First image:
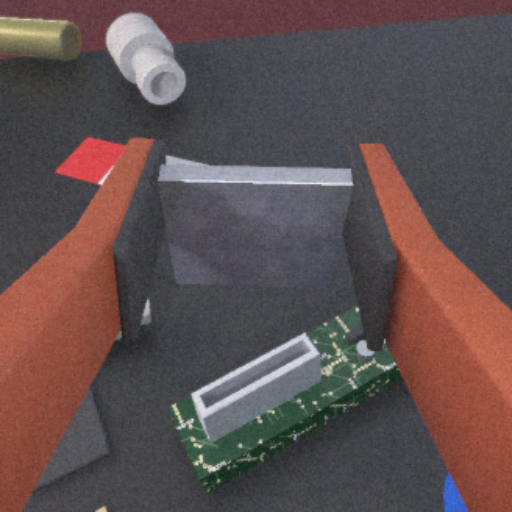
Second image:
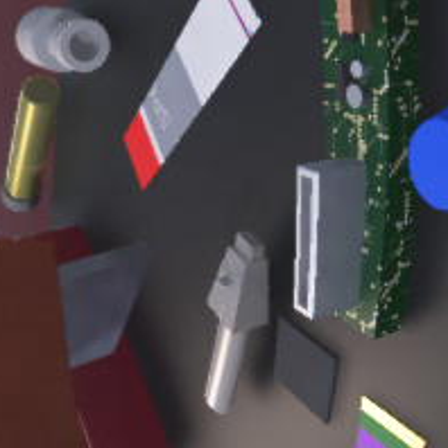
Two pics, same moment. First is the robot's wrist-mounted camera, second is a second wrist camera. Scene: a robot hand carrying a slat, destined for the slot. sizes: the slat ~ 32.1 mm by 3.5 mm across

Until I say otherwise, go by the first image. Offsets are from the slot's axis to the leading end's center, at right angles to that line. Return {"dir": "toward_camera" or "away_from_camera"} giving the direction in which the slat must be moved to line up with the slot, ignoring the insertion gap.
{"dir": "away_from_camera"}
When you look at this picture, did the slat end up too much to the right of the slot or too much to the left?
right
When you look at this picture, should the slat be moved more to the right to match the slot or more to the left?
left
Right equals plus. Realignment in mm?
-2.4 mm
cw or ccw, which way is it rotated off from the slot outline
cw
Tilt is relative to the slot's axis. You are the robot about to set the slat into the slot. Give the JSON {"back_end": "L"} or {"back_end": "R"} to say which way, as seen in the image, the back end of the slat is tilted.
{"back_end": "R"}
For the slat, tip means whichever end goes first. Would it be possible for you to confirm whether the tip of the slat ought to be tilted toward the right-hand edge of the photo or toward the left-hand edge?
It ought to be tilted toward the right-hand edge.
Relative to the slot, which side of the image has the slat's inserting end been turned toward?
Left
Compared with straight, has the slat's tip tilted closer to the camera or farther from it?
Farther from the camera.
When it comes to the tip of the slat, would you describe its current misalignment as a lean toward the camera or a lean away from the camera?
Away
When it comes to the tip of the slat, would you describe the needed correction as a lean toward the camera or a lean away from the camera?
Toward
